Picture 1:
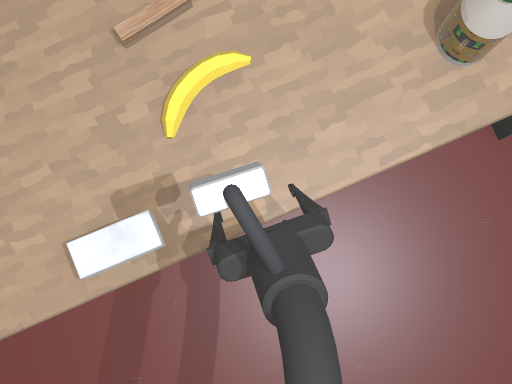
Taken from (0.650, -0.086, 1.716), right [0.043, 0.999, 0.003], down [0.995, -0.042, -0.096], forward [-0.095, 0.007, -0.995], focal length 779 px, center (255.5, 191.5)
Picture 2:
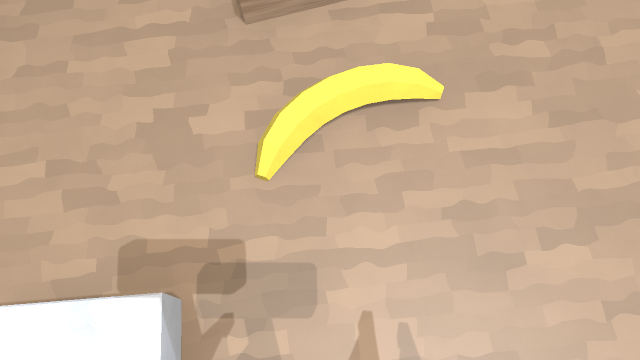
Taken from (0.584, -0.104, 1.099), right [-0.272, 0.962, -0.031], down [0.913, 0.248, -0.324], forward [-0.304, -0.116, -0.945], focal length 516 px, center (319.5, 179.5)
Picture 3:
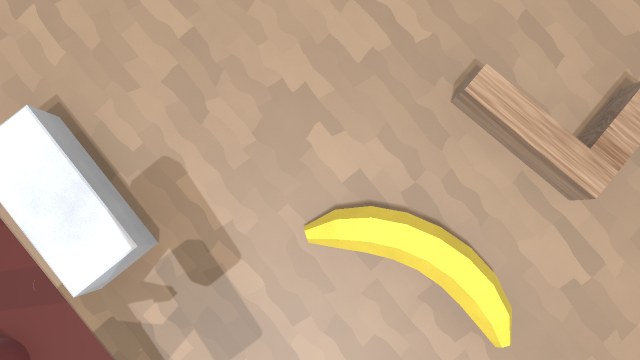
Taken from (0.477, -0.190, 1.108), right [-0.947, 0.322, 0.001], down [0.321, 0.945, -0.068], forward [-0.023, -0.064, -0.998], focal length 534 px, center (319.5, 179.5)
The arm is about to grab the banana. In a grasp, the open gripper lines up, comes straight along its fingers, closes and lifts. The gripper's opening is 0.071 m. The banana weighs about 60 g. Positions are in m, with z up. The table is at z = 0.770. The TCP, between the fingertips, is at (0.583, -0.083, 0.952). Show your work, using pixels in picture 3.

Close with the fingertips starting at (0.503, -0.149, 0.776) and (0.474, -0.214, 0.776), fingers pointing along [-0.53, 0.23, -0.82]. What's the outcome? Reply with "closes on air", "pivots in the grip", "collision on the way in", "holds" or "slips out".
Open fingertips: (301, 292) and (311, 177)
Their height above the table: 0.006 m
Way in: clear.
The fingers overlap it by 0.003 m from their tips.
They meet a corner or a slope.
That's too steep for friction to hold.
Answer: slips out
